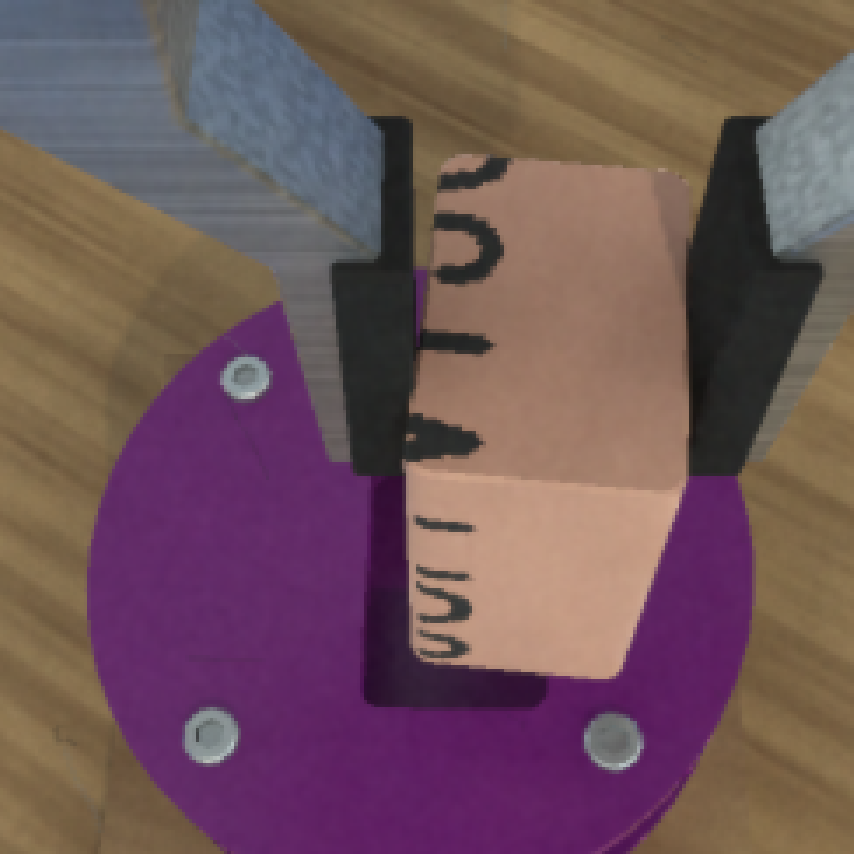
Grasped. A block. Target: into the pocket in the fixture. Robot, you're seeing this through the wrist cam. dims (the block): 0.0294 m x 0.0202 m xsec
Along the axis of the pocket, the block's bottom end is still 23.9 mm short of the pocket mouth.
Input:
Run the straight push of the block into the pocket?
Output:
Not yet. Tilt the block's upper end 3° to the left and 3° toward the viewer, pivoting on its bottom. Roll it 4° anticlockwise, as seen from its upper end. Shift the block 8 mm to the left and 4 mm away from the viewer. Then guide it straight in.
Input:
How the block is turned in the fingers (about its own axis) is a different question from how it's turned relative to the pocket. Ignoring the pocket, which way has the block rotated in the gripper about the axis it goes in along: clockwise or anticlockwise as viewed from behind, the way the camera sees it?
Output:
clockwise
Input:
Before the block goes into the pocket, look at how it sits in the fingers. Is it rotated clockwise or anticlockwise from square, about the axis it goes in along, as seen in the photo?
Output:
It's rotated clockwise from square.
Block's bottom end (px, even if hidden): [526, 530]
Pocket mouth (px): [455, 579]
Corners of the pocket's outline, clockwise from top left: [371, 460], [545, 460], [548, 709], [359, 707]
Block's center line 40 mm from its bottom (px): [556, 312]
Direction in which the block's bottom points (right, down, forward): [0.00, 0.51, 0.86]
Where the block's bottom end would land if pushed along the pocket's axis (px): [524, 607]
